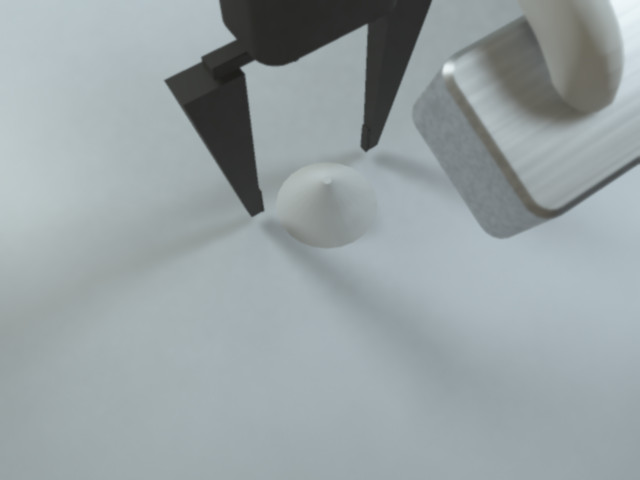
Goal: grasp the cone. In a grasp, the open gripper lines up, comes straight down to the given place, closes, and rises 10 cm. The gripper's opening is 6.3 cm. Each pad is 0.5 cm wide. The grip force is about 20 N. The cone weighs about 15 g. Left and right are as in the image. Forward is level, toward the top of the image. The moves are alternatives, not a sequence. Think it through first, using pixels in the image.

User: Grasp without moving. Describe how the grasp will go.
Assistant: Open fingertips: (262, 207) and (362, 149)
Their height above the table: 0.6 cm
Way in: clear.
The fingers overlap it by 0.8 cm from their tips.
They meet a corner or a slope.
That's too steep for friction to hold.
Answer: It slips out of the fingers as they lift.

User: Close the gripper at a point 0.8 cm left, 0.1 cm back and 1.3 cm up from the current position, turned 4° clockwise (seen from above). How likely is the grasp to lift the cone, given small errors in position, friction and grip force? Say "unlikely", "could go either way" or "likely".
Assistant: Open fingertips: (242, 191) and (351, 137)
Their height above the table: 1.9 cm
Way in: clear.
Between the pads: nothing. They close 0.9 cm short of it.
Answer: unlikely
